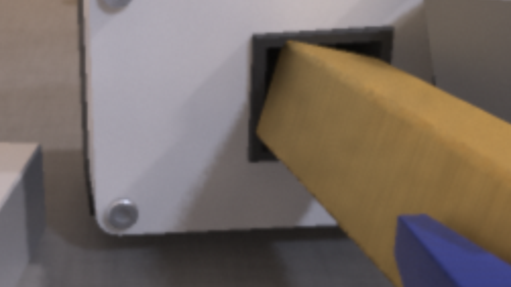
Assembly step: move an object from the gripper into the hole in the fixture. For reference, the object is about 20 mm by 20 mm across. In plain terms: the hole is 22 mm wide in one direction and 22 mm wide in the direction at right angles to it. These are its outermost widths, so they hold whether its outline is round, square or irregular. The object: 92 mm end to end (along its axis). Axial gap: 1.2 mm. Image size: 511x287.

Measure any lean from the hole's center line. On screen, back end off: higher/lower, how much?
Higher, 5°
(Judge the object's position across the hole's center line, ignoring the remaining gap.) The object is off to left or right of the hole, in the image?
Left
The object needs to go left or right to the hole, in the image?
Right
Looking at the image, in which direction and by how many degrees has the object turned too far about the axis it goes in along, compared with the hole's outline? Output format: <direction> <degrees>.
clockwise 16
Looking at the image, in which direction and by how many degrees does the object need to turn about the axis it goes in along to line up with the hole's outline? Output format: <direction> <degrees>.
counterclockwise 16
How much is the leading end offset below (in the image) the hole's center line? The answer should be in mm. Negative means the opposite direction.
0
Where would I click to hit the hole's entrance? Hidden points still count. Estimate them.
[320, 98]
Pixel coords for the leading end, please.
[318, 99]
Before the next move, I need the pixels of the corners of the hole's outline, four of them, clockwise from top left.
[266, 47], [382, 40], [372, 146], [261, 152]
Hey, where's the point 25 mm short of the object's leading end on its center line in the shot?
[363, 132]
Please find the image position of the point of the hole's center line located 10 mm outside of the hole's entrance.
[336, 114]
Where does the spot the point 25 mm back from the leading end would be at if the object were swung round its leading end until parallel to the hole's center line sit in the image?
[362, 144]
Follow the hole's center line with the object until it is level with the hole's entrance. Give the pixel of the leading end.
[317, 97]
